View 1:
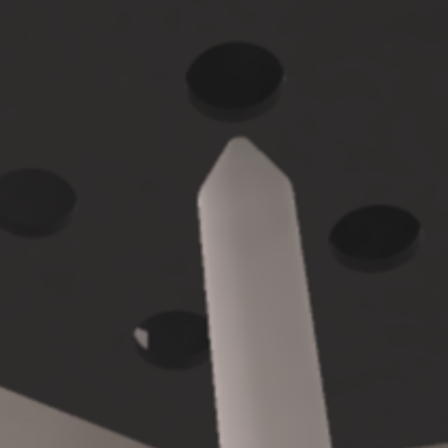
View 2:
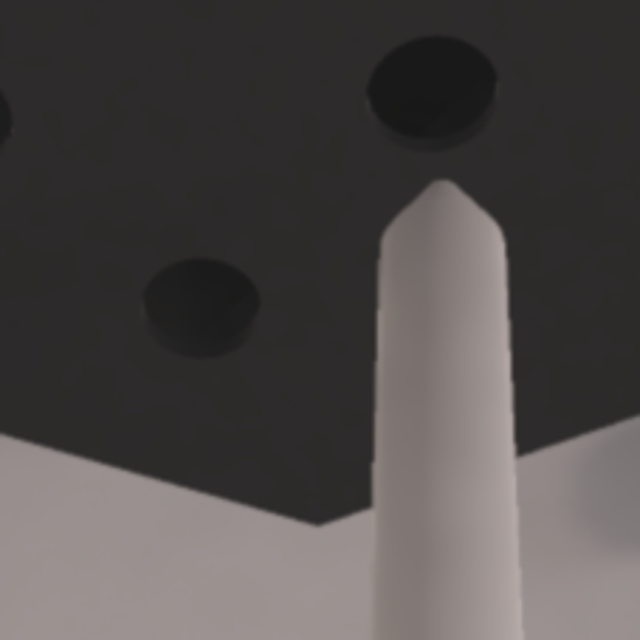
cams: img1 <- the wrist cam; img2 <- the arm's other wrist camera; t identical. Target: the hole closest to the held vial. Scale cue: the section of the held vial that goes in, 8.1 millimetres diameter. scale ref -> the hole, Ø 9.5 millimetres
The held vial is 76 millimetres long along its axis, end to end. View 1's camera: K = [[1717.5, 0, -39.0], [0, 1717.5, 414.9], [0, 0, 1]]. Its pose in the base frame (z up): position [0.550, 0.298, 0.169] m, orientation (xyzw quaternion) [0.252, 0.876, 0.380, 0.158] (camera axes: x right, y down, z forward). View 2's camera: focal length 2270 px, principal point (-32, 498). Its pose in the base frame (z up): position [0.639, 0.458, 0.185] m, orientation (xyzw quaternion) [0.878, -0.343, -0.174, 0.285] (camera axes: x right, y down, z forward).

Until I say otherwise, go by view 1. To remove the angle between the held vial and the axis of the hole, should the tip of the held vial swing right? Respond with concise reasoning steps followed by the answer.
Tip at (239, 146)
30 mm back along its center line: (267, 385)
If it were straight, that would be at (247, 392)
The difference has a component of 20.3 px right
At about 12.98 px/mm, that's 20.3 / 12.98 = 1.6 mm
Its rear end leans asin(1.6 / 30) = 3° that way, so its tip points left
Final answer: yes
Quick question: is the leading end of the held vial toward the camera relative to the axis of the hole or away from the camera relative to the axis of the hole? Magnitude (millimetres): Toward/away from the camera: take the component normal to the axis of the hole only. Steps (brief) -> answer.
View 1: tip at (239, 146), hole at (234, 82)
View 2: tip at (441, 192), hole at (432, 95)
Let g be the gap along the axis, d the offset away from view 1's camera, and s the offset to the right in view 1
s ≈ 0.2 mm
In view 1 it looks 5.6 mm out along the axis: 0.61 g + 0.79 d = 5.6
In view 2 it looks 6.6 mm out along the axis: 0.48 g - 0.87 d + 0.1 s = 6.6
Solving: g = 11.1 mm, d = -1.5 mm
Final answer: 1.5 mm toward
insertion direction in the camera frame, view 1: [0.08, -0.75, 0.66]
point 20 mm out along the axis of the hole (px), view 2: (447, 242)
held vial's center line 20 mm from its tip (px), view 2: (443, 366)
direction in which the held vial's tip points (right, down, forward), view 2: [0.15, -0.64, 0.75]
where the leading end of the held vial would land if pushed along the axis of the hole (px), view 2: (433, 113)
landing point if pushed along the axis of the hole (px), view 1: (236, 70)
